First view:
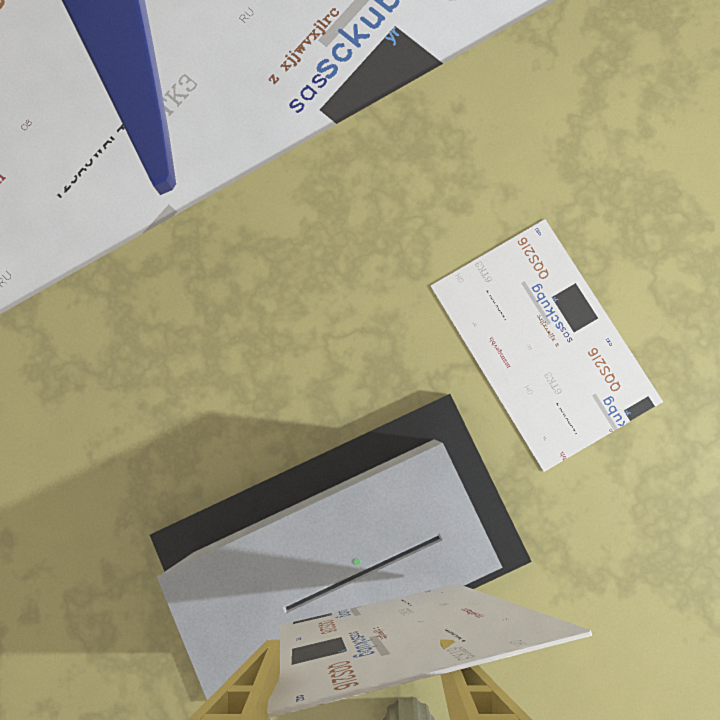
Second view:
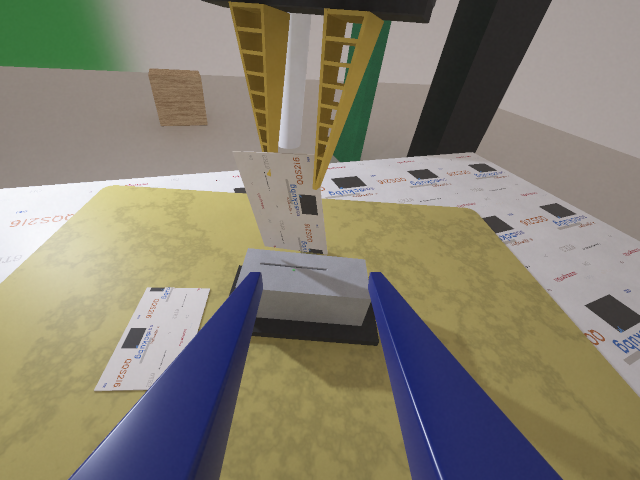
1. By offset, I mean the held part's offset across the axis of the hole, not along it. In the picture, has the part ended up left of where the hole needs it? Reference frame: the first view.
No

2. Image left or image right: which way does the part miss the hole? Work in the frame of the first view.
Image right

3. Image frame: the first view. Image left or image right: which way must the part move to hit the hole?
Image left

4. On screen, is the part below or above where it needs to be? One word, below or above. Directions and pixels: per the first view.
below

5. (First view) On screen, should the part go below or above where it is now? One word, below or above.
above

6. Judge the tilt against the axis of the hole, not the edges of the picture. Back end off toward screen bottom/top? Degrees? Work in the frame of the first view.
Toward screen top, 10°

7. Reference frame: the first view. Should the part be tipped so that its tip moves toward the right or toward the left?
Its tip should move toward the right.

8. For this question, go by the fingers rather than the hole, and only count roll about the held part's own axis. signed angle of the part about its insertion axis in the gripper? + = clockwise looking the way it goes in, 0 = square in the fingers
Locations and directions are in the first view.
-11°

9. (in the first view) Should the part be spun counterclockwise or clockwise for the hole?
Counterclockwise

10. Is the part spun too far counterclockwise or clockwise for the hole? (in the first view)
Clockwise
